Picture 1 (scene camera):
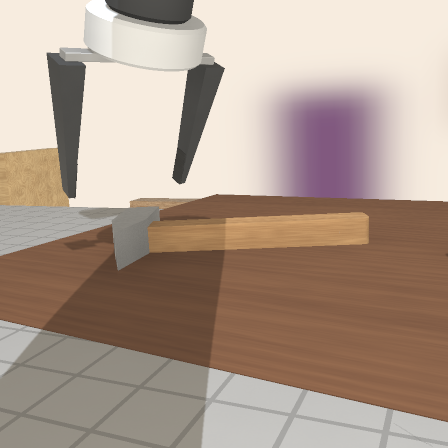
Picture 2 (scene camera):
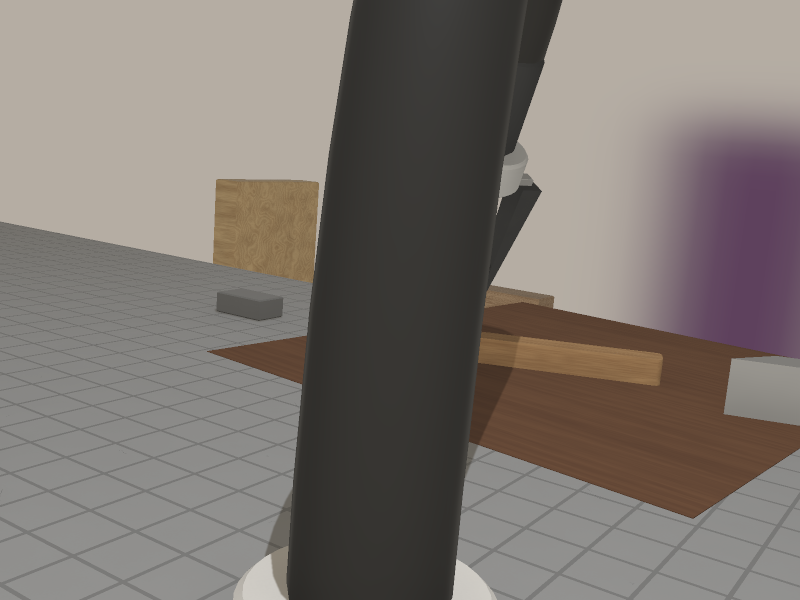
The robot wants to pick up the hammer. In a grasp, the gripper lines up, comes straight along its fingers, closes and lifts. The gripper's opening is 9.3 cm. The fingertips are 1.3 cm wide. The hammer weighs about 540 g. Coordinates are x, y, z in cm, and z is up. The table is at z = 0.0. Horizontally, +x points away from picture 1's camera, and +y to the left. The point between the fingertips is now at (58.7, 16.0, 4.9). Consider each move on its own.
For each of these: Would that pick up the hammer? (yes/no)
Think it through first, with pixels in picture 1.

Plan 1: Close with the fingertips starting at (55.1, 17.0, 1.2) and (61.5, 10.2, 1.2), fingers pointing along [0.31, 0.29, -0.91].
Open fingertips: (109, 241) and (200, 221)
Their height above the table: 1.2 cm
Way in: a finger hits the hammer at (116, 224).
Answer: no

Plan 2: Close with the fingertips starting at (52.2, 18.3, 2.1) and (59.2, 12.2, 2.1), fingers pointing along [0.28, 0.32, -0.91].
Open fingertips: (81, 238) and (175, 216)
Their height above the table: 2.1 cm
Way in: clear.
The fingers overlap it by 1.0 cm from their tips.
They meet a corner or a slope.
That's too steep for friction to hold.
Answer: no

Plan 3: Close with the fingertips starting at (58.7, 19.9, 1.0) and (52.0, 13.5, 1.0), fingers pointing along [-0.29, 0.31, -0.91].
Open fingertips: (84, 235) and (149, 251)
Their height above the table: 1.0 cm
Way in: clear.
The fingers overlap it by 2.2 cm from their tips.
Width at the pads: 4.2 cm
Once gripped, the pads press on it about 10° from head-on.
Weight: about 540 g
Center of mass: (146, 232)
The pads can hold that.
Answer: yes
